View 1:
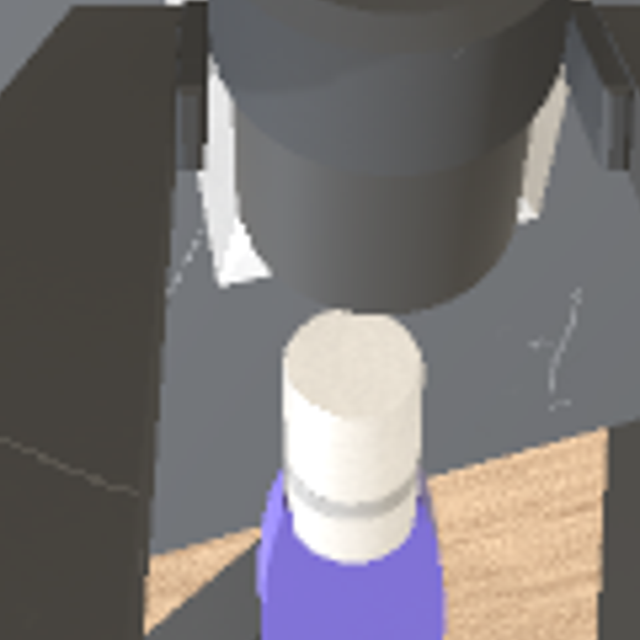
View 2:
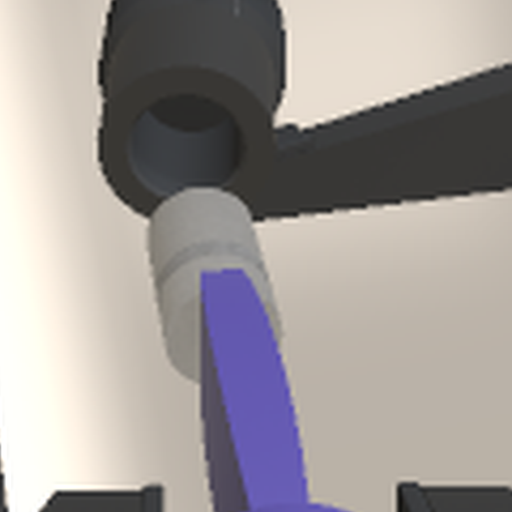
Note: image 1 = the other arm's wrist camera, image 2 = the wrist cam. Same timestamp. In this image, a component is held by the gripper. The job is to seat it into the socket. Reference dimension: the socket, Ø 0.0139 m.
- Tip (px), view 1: (352, 362)
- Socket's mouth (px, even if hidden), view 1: (377, 189)
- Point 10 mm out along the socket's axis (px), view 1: (373, 256)
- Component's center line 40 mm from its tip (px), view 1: (350, 610)
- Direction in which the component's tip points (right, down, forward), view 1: [-0.03, -0.77, -0.64]
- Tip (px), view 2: (199, 232)
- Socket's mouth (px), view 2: (186, 149)
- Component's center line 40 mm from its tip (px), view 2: (249, 448)
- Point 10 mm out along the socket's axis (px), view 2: (183, 187)
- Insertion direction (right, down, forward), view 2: [0.05, -0.58, 0.81]
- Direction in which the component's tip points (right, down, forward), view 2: [-0.09, -0.58, 0.81]
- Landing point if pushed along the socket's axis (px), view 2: (204, 137)
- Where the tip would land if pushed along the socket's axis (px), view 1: (359, 215)
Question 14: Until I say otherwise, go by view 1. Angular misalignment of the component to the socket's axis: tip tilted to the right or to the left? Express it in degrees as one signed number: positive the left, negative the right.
1
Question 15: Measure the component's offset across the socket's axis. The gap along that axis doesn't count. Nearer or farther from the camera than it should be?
nearer
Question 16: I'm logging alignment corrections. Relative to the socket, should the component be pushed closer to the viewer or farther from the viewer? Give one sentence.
It should be pushed farther from the viewer.
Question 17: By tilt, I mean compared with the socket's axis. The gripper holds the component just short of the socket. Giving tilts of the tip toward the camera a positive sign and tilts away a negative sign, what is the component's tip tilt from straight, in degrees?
-8°
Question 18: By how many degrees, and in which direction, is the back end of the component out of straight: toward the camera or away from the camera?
8°, toward the camera
